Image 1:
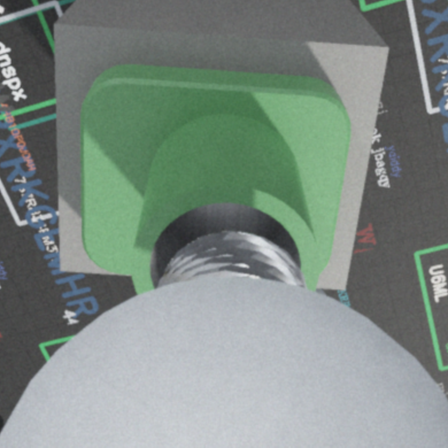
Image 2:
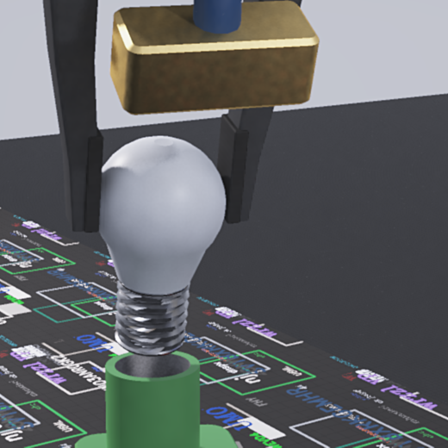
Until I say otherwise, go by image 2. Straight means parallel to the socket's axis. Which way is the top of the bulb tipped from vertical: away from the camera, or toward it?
toward

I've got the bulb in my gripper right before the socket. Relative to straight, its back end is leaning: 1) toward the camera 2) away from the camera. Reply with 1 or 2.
1

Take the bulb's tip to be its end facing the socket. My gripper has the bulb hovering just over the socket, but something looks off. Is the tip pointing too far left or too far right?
Too far left.

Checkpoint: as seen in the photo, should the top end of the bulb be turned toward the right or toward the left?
left

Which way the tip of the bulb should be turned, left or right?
It should be turned to the right.

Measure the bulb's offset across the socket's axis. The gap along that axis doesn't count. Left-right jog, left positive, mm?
-1 mm

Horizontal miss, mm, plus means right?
-1 mm
